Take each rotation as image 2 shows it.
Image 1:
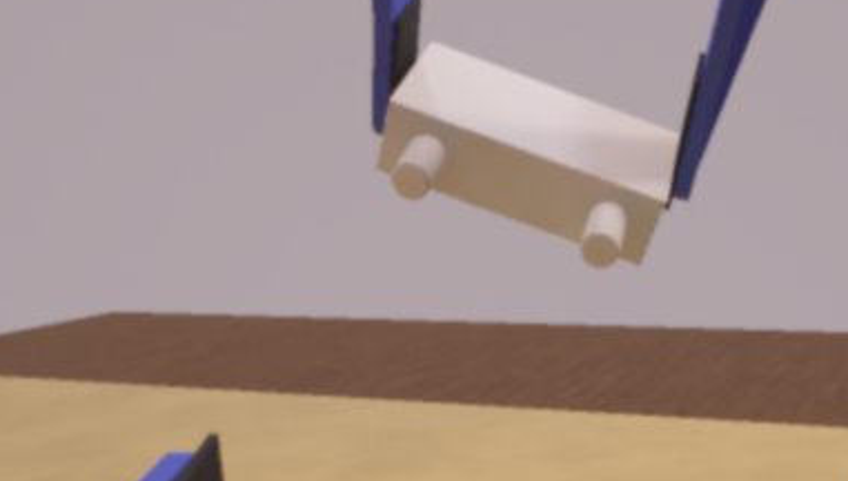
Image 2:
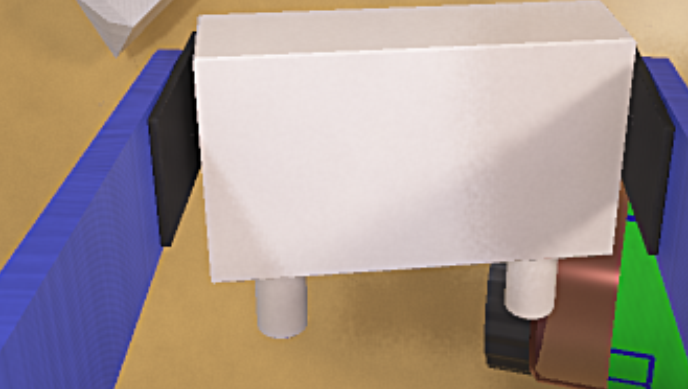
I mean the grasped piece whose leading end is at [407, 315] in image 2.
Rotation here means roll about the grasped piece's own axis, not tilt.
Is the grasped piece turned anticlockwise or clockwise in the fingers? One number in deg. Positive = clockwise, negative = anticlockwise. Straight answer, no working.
-9
